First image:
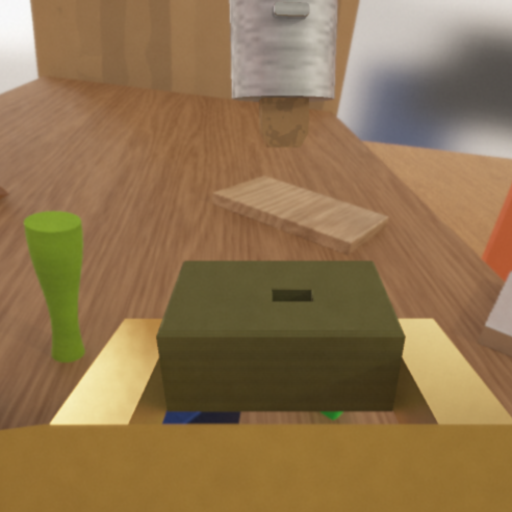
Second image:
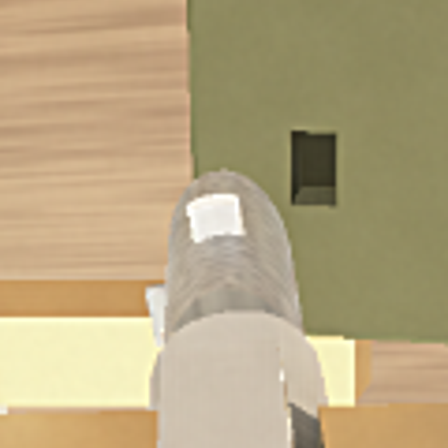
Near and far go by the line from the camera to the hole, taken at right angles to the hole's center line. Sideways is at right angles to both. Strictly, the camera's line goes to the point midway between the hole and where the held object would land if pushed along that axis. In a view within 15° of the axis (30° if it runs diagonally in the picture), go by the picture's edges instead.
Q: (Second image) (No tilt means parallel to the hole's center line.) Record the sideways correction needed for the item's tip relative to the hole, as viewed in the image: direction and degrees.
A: Right, 11°
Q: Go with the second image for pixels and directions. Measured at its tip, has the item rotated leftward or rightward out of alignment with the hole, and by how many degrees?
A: Leftward, 11°
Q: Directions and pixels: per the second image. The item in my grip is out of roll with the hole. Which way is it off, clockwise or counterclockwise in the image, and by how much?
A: Counterclockwise, by 8°.
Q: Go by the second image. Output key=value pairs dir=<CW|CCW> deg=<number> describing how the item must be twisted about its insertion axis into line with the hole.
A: dir=CW deg=8
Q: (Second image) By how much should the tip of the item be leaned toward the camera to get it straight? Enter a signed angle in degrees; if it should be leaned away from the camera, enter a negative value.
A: 7°
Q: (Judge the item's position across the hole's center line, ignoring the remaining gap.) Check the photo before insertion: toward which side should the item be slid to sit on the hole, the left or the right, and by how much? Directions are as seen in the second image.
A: The right, 4 mm
